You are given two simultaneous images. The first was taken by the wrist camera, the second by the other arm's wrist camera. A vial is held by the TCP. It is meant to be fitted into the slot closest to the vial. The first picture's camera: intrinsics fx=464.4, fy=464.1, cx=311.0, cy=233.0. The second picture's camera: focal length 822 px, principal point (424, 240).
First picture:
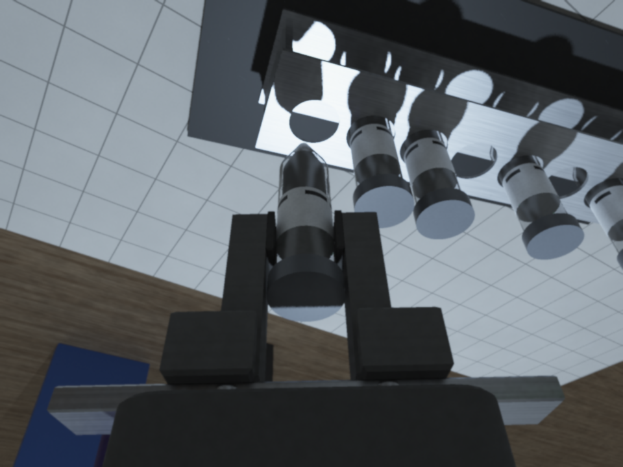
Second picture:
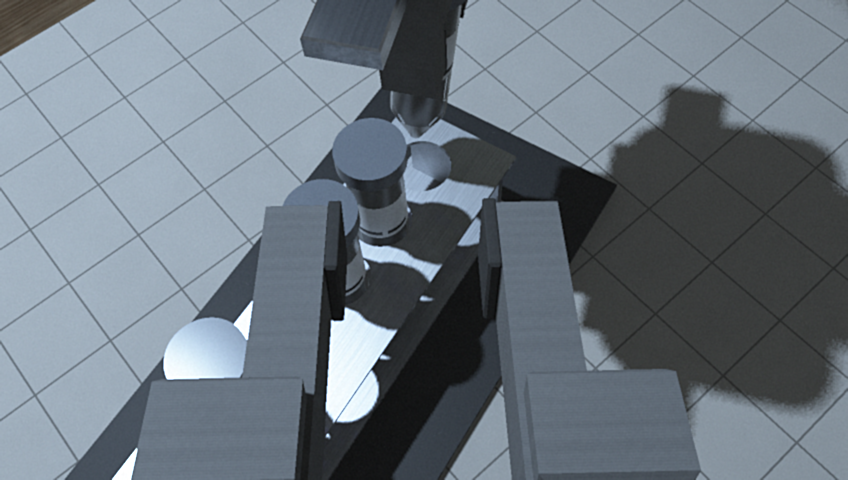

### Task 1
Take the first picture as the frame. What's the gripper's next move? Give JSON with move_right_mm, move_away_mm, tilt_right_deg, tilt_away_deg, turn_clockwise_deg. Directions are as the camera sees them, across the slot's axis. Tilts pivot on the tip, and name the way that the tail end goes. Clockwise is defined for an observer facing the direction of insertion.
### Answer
{"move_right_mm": 4.7, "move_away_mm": -2.5, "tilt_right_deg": 0, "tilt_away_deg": 6, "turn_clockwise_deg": 0}

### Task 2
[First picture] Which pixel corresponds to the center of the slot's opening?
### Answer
(314, 122)

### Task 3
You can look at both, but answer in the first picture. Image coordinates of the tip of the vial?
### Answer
(303, 147)

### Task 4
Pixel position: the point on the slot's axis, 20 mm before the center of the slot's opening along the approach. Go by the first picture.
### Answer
(316, 153)

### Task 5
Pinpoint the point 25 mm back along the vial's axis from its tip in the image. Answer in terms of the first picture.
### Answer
(304, 185)

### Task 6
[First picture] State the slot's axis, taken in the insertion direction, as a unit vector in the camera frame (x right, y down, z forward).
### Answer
[-0.03, -0.75, 0.66]

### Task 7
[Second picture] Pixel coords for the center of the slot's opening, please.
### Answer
(421, 165)

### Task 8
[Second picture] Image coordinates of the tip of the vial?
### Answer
(415, 132)

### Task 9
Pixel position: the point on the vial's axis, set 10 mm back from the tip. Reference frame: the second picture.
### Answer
(417, 115)

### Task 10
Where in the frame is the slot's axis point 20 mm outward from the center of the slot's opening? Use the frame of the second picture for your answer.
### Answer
(418, 132)

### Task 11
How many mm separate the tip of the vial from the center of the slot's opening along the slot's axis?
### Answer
12.5 mm

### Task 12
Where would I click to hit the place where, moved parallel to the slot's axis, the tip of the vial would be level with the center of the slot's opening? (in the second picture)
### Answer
(417, 153)

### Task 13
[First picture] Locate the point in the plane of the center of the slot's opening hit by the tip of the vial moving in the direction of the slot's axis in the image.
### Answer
(302, 128)

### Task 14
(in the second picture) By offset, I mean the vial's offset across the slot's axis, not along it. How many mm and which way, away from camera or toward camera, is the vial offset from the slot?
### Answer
5.3 mm away from the camera.

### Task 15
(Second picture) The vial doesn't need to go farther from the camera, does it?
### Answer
No, it doesn't.
